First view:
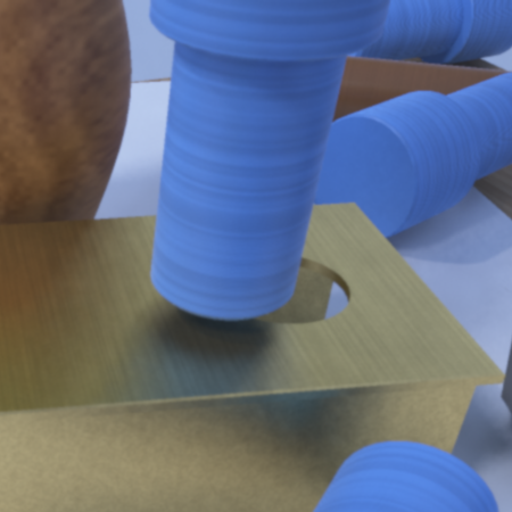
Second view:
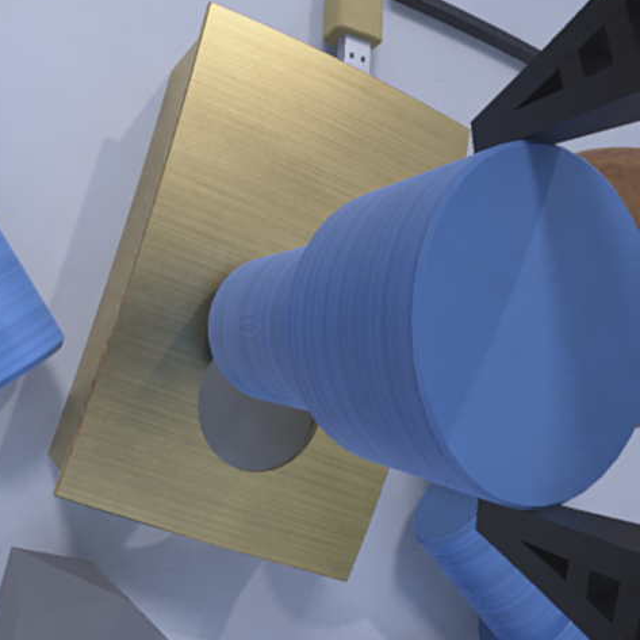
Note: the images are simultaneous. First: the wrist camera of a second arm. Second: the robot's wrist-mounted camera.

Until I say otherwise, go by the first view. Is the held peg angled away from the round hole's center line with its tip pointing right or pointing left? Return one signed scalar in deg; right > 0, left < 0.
-1
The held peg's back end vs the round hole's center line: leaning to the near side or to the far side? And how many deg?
Near side, 1°
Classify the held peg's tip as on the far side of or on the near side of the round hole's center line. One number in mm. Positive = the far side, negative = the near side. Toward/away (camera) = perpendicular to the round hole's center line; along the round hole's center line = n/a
-10.0
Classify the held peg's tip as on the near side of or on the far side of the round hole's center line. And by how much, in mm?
Near side, 10.0 mm
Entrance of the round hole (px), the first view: (278, 286)
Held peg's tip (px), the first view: (220, 284)
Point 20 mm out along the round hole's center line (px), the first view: (295, 197)
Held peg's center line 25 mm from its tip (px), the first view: (239, 168)
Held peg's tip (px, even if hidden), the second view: (272, 328)
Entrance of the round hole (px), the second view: (262, 403)
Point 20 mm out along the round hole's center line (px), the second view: (304, 412)
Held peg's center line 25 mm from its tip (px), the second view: (326, 327)
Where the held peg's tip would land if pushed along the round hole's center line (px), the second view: (263, 328)
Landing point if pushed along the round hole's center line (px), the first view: (218, 303)
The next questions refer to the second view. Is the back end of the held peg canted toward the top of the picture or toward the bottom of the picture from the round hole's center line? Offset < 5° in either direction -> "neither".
neither
